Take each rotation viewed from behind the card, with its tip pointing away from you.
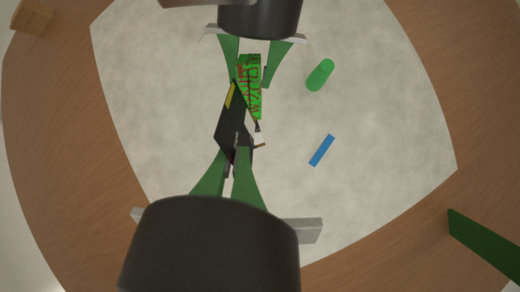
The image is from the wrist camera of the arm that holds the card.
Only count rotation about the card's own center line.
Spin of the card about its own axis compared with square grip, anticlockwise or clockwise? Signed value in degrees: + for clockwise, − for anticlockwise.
-20
